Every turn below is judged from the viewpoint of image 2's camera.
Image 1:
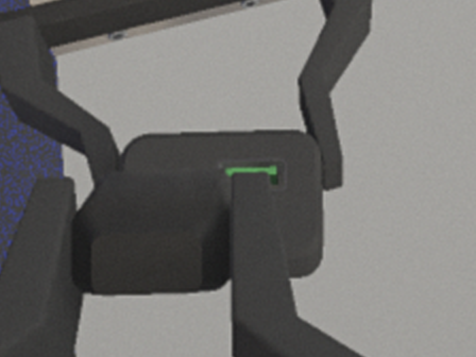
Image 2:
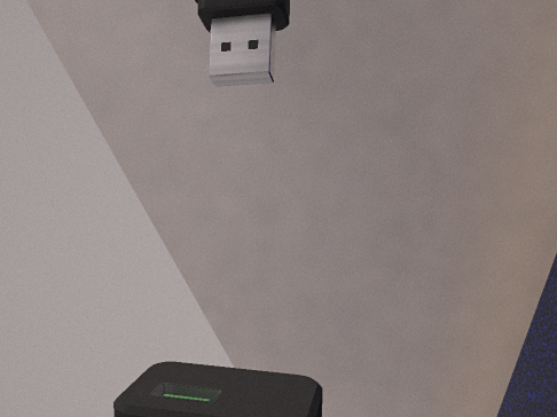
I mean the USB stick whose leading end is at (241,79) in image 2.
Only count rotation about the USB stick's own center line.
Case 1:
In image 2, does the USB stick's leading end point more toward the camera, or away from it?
toward

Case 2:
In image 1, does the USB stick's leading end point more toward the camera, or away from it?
away
